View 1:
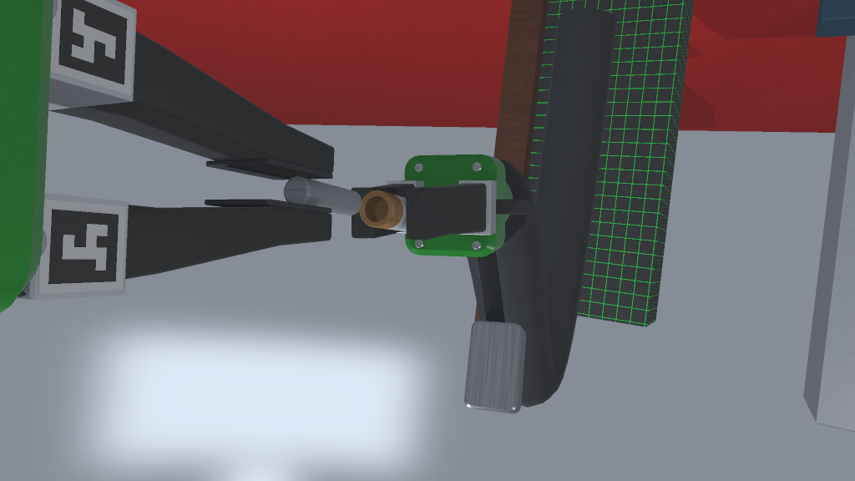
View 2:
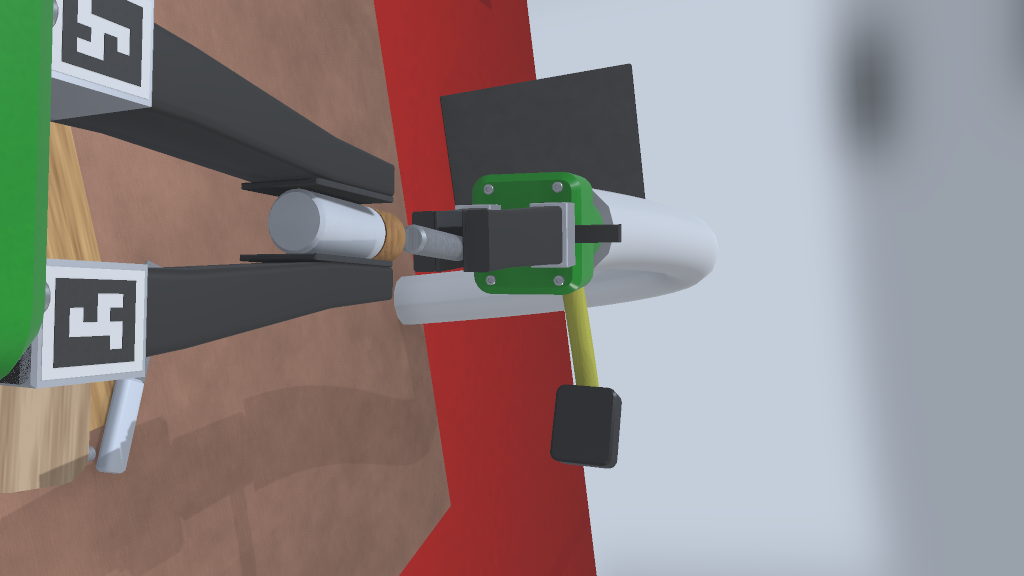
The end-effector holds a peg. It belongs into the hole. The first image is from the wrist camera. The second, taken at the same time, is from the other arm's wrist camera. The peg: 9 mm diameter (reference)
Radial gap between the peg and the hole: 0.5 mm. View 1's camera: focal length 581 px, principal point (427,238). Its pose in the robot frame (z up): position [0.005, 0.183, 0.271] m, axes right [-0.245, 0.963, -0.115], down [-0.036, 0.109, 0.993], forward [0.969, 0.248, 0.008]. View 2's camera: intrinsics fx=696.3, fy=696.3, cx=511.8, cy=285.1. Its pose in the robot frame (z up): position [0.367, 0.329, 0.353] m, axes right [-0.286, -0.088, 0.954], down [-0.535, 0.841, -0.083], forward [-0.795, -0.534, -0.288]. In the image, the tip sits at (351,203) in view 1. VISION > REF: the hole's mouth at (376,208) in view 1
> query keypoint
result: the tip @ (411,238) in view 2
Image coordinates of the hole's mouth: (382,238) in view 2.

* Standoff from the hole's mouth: 20.1 mm
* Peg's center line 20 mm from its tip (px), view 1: (326,197)
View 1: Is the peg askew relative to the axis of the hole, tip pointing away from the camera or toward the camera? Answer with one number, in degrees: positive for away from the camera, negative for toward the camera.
0.0
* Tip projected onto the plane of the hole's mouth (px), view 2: (380,232)
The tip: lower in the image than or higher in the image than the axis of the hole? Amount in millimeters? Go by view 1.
0.1 mm higher
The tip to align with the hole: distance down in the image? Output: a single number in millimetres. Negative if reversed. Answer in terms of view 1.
0.1
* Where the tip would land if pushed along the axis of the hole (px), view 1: (372,207)
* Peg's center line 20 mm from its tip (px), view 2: (437,244)
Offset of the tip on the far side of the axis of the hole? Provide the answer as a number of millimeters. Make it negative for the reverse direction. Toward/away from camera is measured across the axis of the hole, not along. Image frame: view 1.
1.6
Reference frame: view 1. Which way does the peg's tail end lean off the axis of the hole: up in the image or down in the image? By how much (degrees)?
0.0 degrees
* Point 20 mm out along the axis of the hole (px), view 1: (355,204)
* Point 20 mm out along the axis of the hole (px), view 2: (412,243)
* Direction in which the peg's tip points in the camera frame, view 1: [0.29, 0.03, 0.96]
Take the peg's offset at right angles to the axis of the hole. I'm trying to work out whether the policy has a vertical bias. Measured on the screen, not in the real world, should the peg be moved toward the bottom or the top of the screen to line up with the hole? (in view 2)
Bottom
